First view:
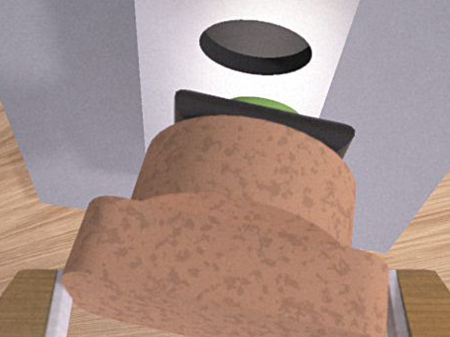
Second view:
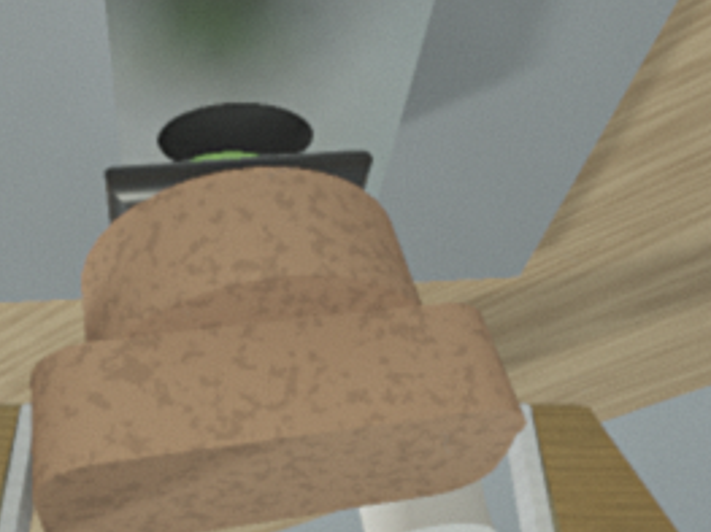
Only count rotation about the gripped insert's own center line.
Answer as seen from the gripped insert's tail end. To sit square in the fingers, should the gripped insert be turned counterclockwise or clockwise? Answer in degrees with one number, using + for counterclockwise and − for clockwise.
+6

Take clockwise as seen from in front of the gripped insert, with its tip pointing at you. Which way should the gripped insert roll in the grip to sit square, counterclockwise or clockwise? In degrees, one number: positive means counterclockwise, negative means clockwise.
-6

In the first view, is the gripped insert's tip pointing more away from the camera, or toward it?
Away
